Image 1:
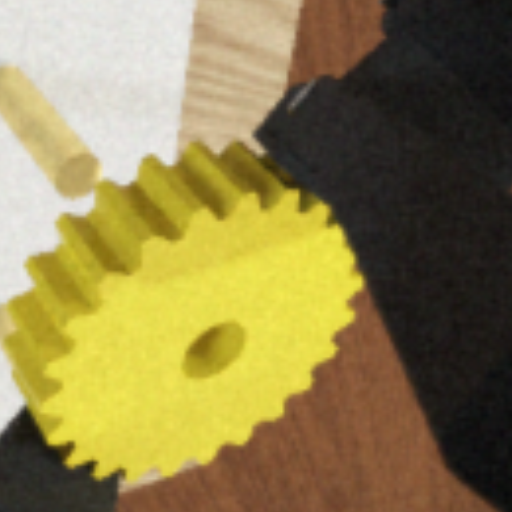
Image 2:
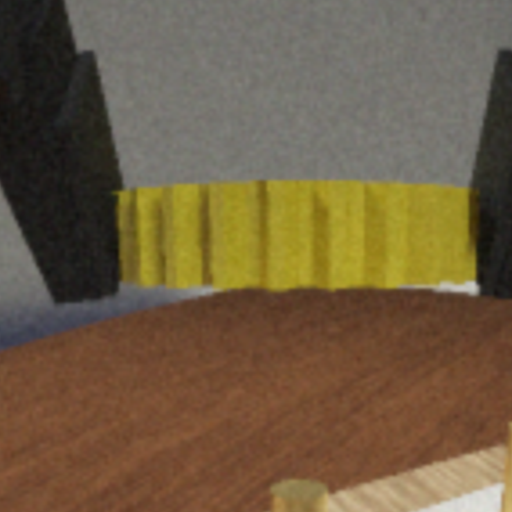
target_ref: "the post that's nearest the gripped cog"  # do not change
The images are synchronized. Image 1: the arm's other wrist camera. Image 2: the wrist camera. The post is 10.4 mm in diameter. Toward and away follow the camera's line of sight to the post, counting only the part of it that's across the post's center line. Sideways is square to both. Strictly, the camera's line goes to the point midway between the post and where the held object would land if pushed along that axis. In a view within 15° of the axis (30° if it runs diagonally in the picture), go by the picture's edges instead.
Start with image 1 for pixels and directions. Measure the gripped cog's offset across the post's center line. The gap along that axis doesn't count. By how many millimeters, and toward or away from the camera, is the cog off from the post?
3.0 mm toward the camera.
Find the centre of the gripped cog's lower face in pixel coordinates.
[168, 294]
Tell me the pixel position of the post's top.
[79, 177]
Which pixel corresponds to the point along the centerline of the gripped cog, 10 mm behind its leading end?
[200, 333]
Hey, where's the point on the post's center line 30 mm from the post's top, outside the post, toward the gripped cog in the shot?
[152, 267]
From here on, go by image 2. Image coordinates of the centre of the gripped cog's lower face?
[297, 270]
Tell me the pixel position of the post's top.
[299, 489]
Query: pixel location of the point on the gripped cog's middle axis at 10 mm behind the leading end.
[297, 209]
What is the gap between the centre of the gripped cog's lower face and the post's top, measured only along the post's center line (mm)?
39.4 mm
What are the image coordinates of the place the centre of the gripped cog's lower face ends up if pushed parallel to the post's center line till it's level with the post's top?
[298, 495]
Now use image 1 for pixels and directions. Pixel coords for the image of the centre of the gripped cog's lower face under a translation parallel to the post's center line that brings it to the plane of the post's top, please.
[68, 170]
